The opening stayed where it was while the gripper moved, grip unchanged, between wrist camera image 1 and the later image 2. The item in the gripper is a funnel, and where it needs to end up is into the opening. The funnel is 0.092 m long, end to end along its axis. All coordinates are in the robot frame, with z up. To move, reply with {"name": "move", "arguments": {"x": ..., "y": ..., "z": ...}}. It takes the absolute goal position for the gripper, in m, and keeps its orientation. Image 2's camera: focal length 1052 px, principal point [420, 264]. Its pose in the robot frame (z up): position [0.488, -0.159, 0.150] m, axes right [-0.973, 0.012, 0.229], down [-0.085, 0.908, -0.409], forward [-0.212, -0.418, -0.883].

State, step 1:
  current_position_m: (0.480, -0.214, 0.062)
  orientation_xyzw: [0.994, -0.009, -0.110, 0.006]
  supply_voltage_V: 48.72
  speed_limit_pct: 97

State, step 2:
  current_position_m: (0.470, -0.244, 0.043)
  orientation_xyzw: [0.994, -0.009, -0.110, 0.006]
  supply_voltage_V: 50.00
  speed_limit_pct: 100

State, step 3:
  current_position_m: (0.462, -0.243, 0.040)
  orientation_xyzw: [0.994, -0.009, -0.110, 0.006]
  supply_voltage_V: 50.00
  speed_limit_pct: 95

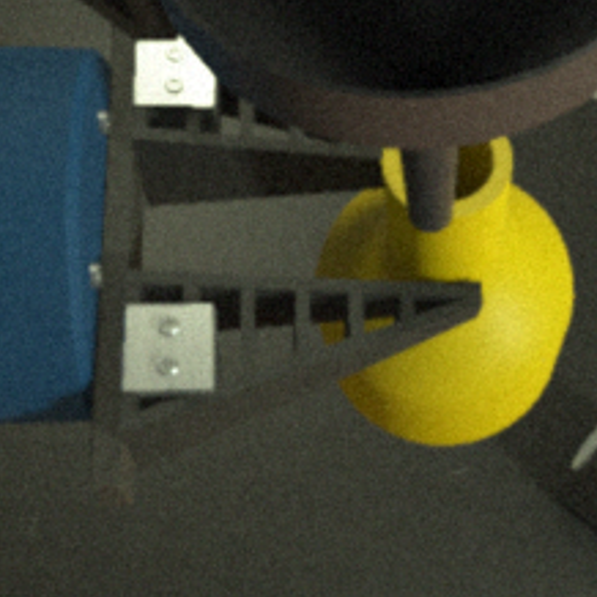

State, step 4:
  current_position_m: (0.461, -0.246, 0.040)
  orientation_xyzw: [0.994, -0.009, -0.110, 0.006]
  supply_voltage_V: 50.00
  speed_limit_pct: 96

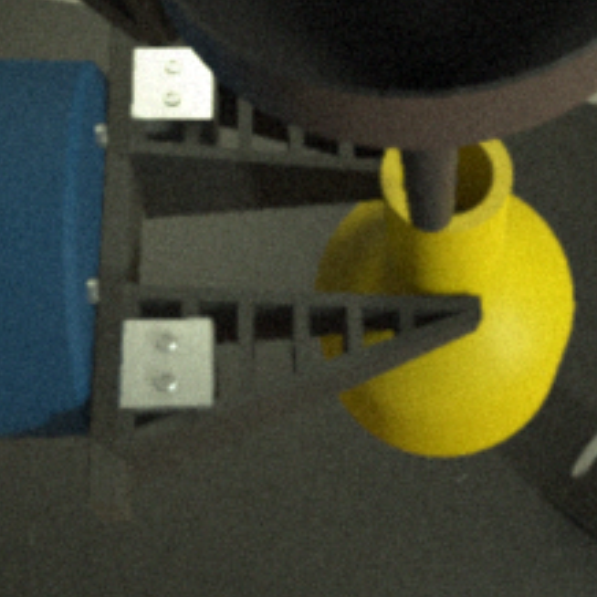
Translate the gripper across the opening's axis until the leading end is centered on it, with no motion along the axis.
{"name": "move", "arguments": {"x": 0.458, "y": -0.256, "z": 0.041}}
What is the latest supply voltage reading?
50.00 V
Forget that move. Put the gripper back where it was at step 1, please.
{"name": "move", "arguments": {"x": 0.480, "y": -0.214, "z": 0.062}}
